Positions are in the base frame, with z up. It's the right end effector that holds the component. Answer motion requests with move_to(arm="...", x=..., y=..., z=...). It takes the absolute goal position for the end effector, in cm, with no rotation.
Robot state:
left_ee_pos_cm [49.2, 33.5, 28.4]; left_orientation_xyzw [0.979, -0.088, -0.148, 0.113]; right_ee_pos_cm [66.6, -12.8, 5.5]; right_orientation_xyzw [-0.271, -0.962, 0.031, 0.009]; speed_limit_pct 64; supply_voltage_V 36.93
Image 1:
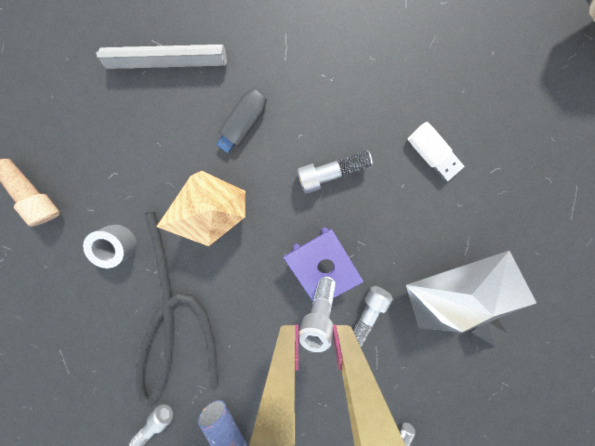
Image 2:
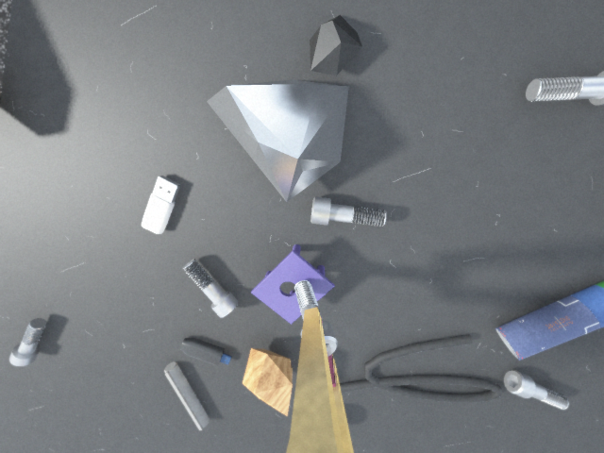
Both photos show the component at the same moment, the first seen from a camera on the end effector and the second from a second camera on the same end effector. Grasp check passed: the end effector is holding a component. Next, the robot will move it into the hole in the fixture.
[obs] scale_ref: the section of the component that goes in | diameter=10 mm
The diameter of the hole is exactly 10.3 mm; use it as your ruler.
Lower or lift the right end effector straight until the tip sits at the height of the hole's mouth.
move_to(arm="right", x=66.6, y=-12.8, z=5.3)
